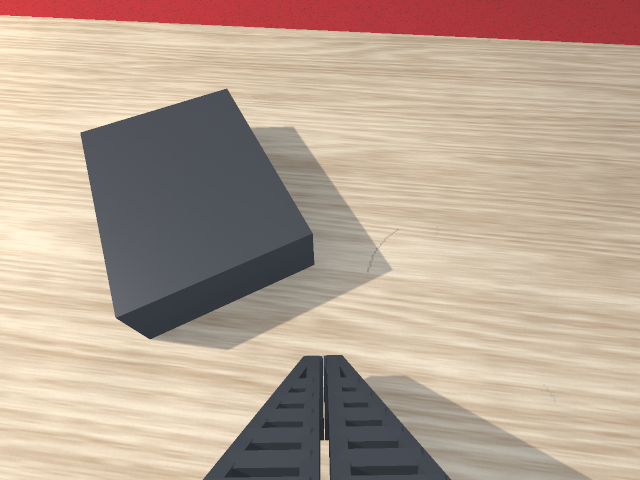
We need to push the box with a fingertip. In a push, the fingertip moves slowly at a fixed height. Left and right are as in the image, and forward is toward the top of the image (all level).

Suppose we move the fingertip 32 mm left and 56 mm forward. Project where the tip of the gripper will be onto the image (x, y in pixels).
(239, 211)

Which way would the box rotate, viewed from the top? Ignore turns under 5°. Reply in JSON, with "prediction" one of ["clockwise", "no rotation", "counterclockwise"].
{"prediction": "counterclockwise"}
